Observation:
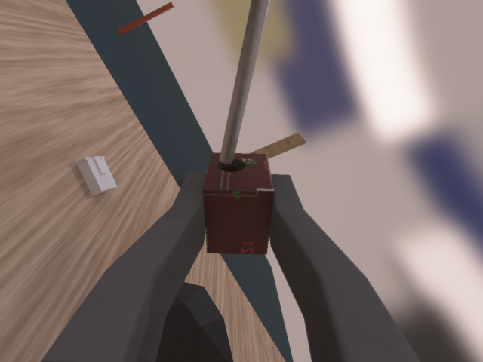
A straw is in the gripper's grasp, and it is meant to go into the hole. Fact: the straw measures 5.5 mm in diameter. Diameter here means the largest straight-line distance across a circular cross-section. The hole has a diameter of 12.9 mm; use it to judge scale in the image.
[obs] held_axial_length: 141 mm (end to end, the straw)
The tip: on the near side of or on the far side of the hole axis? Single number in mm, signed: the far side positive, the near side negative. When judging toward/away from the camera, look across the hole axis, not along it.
-11.5

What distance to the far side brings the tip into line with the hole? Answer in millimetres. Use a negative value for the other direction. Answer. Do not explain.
11.5

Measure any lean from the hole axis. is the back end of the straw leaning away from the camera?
yes

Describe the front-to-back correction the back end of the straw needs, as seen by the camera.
Leaning toward the camera

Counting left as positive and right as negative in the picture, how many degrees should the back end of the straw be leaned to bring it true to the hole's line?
11°

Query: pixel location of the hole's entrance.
[231, 165]

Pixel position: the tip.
[226, 160]

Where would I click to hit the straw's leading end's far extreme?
[226, 158]

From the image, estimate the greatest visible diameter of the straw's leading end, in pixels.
14 px

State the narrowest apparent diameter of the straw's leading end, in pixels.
6 px

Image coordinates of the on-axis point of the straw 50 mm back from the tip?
[257, 17]

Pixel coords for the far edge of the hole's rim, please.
[231, 158]

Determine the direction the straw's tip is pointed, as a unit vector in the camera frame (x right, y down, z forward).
[-0.22, 0.86, 0.47]

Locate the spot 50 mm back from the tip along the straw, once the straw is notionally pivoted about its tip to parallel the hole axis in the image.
[225, 11]

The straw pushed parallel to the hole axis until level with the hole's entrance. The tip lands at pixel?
[226, 177]
